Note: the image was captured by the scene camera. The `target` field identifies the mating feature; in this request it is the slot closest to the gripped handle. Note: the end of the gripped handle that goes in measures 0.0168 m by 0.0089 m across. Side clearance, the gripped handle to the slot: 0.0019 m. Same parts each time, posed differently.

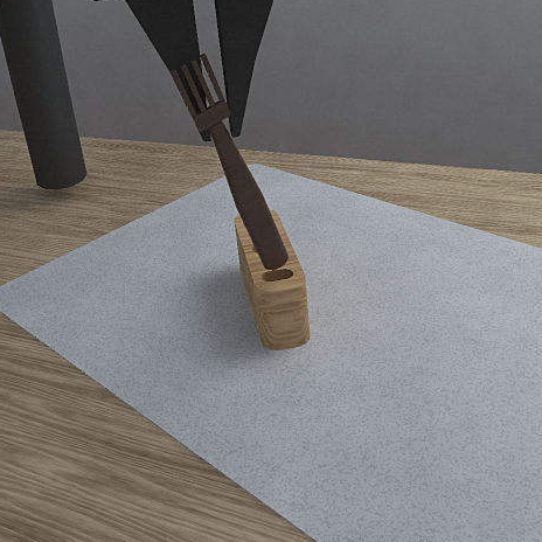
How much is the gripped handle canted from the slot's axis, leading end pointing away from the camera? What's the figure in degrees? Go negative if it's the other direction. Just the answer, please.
18
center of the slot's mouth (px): [277, 275]
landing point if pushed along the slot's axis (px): [279, 279]

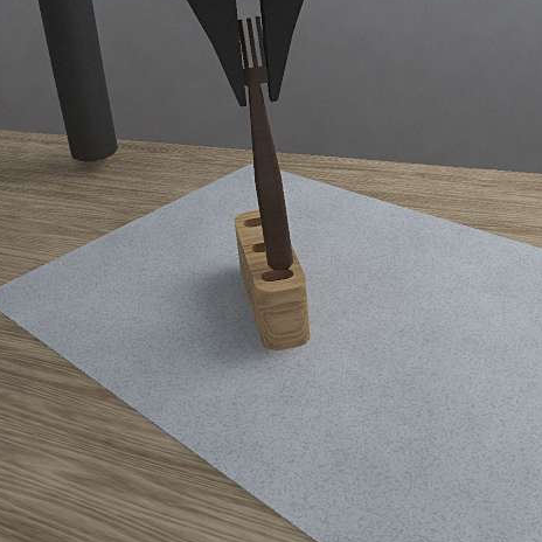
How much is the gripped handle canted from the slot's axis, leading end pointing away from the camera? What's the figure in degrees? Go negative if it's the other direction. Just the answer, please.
-14
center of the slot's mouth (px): [277, 275]
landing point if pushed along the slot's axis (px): [281, 270]

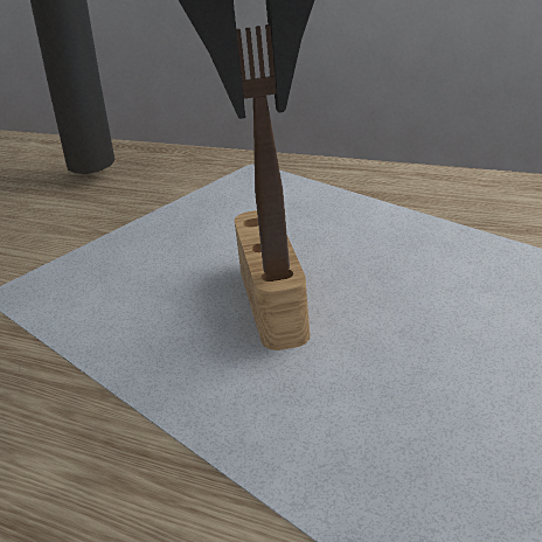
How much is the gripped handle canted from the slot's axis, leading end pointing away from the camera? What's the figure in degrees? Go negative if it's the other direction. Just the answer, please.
0
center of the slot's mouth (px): [277, 275]
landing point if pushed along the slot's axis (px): [277, 275]

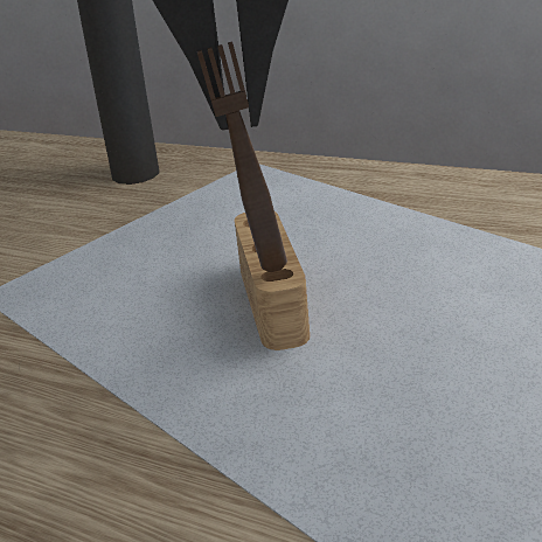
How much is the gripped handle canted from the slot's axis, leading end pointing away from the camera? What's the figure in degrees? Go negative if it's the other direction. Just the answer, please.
11
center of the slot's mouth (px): [277, 275]
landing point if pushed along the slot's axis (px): [275, 273]

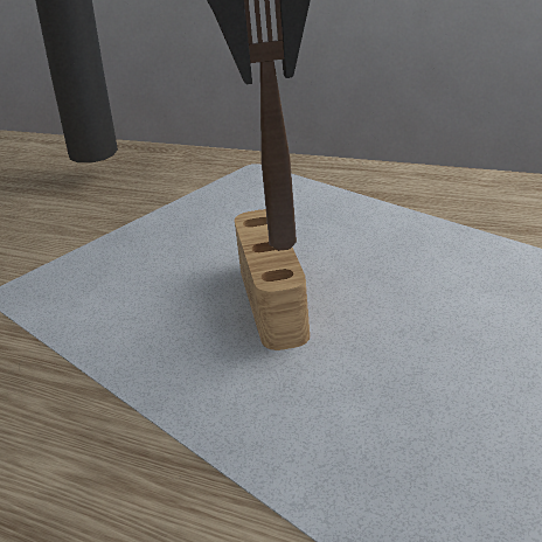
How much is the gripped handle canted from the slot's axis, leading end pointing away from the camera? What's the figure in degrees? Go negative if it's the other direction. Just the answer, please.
0
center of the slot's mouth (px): [277, 275]
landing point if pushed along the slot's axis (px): [286, 277]

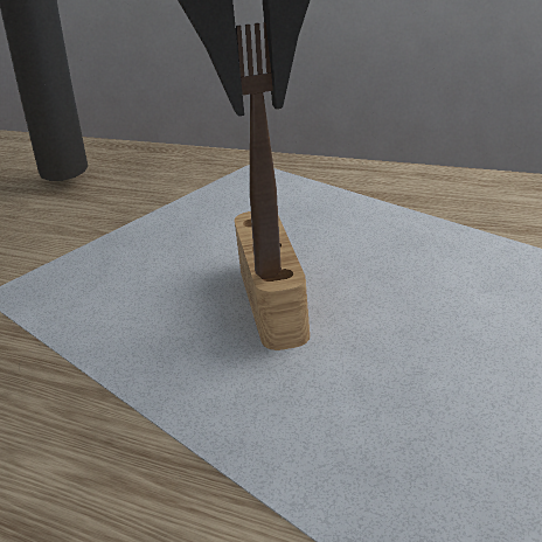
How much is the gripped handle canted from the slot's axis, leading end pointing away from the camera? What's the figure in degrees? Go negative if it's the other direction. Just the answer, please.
-5
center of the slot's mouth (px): [277, 275]
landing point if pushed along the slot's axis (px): [268, 277]

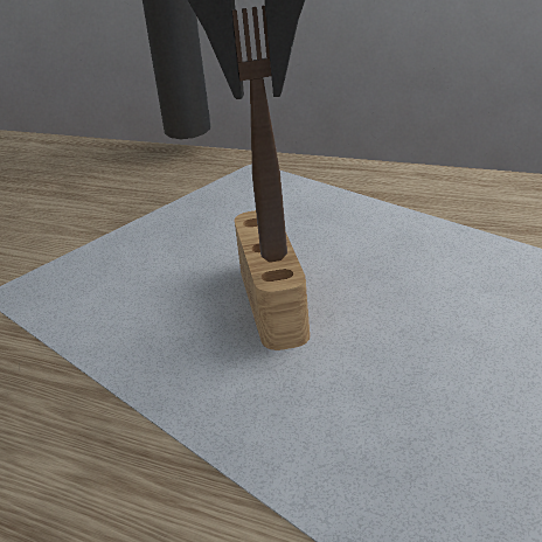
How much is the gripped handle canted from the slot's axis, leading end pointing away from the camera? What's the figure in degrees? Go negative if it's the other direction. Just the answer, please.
0
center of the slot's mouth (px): [277, 275]
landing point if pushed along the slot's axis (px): [276, 273]
